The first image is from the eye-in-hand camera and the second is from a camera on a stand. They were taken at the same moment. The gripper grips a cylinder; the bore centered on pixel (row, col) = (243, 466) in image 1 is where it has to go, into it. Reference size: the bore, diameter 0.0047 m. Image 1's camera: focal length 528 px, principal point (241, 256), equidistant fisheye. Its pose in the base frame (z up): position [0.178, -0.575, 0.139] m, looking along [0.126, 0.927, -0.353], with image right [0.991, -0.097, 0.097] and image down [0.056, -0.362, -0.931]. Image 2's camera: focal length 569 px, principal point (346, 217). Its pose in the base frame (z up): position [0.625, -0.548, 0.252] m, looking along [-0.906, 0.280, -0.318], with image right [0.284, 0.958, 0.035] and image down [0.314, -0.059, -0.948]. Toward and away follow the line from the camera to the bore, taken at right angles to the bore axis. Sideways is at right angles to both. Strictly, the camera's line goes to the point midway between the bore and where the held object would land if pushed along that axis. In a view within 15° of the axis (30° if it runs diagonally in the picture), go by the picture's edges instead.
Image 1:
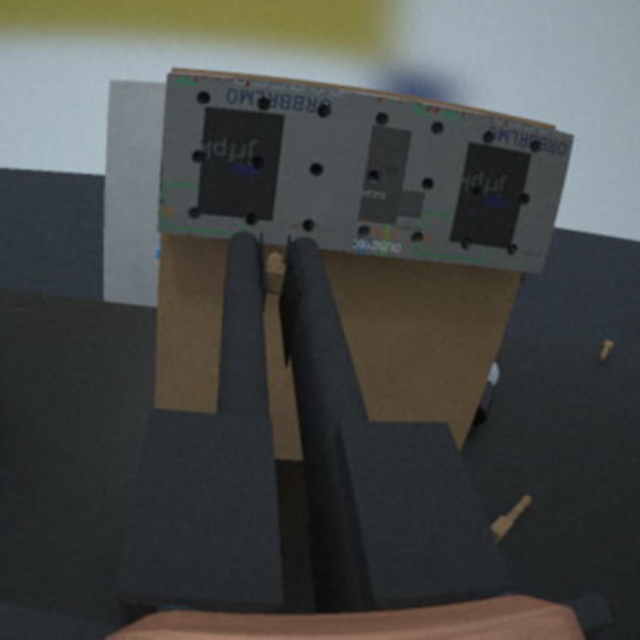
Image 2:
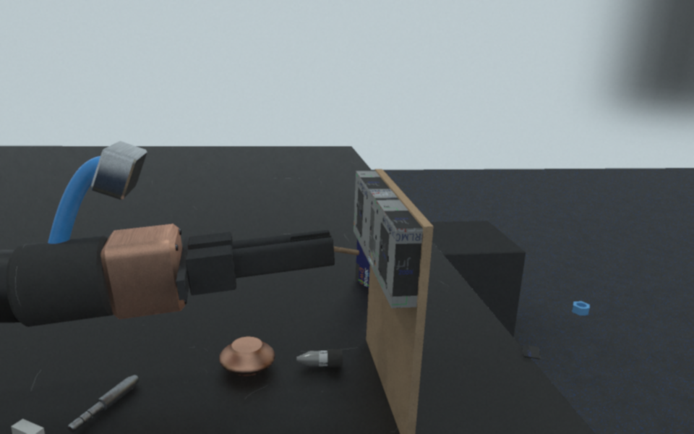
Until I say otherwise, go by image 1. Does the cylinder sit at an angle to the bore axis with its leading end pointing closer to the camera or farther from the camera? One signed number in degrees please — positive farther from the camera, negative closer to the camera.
10

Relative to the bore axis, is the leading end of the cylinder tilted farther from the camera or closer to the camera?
farther
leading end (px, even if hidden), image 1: (275, 258)
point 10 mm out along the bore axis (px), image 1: (476, 253)
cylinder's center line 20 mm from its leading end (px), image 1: (273, 270)
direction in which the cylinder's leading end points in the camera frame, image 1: [0.09, -0.19, 0.98]
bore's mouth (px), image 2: (380, 273)
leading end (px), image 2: (358, 252)
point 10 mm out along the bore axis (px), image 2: (366, 274)
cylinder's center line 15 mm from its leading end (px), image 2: (341, 250)
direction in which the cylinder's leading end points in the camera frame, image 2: [0.98, 0.16, 0.14]
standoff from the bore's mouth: 2.4 mm
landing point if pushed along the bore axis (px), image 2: (361, 252)
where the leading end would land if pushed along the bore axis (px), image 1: (275, 255)

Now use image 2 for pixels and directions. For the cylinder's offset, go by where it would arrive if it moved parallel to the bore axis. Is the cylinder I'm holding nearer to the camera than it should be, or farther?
It's farther than it should be.

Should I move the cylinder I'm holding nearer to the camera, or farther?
I should move it nearer.
